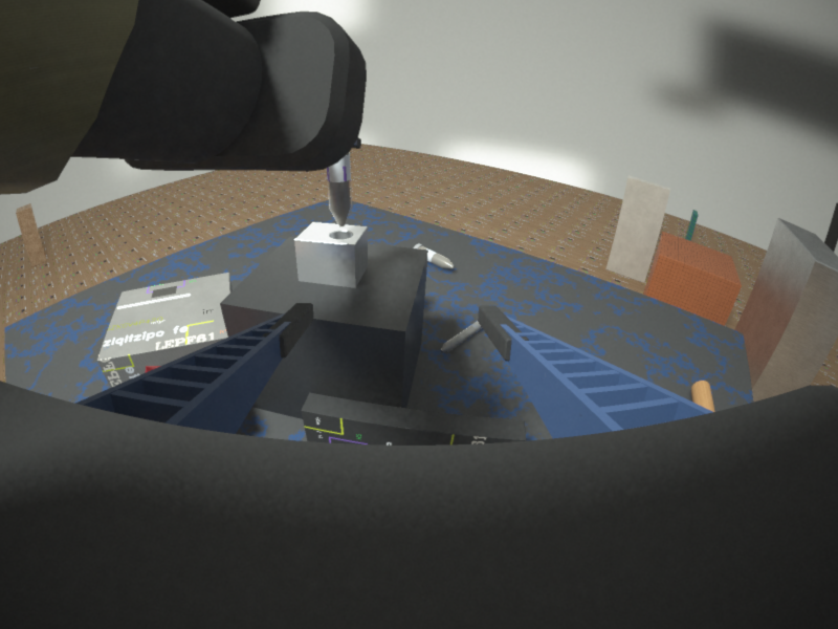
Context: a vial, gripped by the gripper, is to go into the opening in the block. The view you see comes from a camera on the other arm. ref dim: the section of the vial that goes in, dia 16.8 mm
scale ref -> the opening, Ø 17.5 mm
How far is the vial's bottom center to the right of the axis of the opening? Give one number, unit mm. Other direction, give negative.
+1.1
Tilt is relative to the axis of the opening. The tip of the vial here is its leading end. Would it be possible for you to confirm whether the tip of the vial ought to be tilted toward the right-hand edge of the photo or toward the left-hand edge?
It ought to be tilted toward the left-hand edge.
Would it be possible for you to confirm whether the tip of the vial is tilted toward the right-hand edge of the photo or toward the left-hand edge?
It is tilted toward the right-hand edge.
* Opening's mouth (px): (340, 234)
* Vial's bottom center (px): (342, 226)
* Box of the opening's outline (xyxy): [329, 230, 352, 239]
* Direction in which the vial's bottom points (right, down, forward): [0.01, 0.87, 0.49]
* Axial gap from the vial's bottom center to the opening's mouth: 6.4 mm
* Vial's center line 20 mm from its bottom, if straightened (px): (341, 200)
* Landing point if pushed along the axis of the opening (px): (342, 234)
